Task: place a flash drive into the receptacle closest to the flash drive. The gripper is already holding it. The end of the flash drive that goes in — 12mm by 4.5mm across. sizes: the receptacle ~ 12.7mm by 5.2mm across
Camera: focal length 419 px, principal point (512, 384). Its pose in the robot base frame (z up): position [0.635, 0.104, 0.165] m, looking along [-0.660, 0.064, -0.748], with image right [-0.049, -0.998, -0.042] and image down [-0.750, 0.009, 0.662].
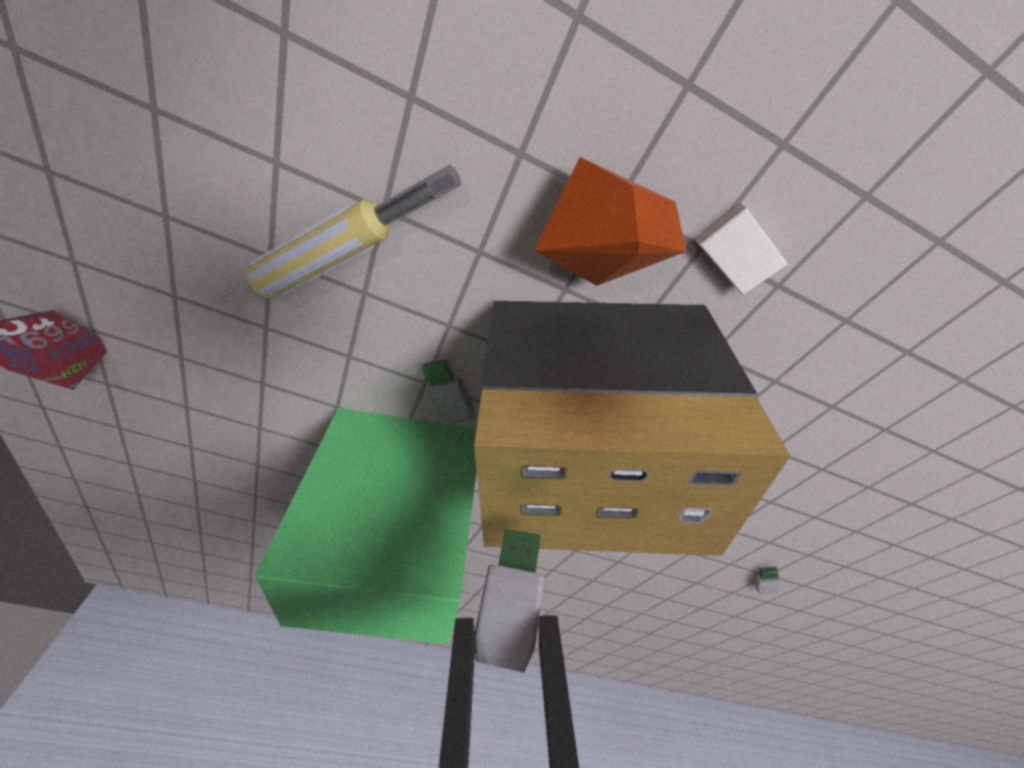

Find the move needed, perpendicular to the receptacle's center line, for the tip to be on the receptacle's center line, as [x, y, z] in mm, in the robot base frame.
[-0.1, -6.0, 0.0]
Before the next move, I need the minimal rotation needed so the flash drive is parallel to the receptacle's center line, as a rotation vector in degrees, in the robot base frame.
[9, 14, 0]
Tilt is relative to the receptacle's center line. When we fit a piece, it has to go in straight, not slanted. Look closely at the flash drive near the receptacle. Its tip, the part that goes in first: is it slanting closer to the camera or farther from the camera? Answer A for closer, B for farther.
A
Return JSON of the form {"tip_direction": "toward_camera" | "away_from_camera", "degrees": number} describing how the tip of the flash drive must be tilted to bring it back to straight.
{"tip_direction": "away_from_camera", "degrees": 14}
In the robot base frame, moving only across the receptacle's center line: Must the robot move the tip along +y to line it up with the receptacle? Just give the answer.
No
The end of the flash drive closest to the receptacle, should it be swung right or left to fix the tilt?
It should be swung left.
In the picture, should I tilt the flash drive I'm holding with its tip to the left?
Yes
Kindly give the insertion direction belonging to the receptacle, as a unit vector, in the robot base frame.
[0.00, 0.00, -1.00]
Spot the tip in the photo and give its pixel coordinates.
(523, 533)
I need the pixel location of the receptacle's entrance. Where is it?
(540, 510)
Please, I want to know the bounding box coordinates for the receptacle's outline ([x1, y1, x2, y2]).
[522, 505, 559, 514]
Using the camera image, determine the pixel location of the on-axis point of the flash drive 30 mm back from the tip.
(505, 636)
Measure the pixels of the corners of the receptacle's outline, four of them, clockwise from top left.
(522, 505), (559, 506), (558, 514), (522, 513)
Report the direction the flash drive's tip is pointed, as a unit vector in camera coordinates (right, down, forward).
[0.19, -0.81, 0.55]
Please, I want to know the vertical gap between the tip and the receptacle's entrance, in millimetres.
9 mm
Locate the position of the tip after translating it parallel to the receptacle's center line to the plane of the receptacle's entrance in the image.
(523, 509)
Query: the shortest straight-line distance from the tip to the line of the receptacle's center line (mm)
6 mm
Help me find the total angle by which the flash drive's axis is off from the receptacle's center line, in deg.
17 deg
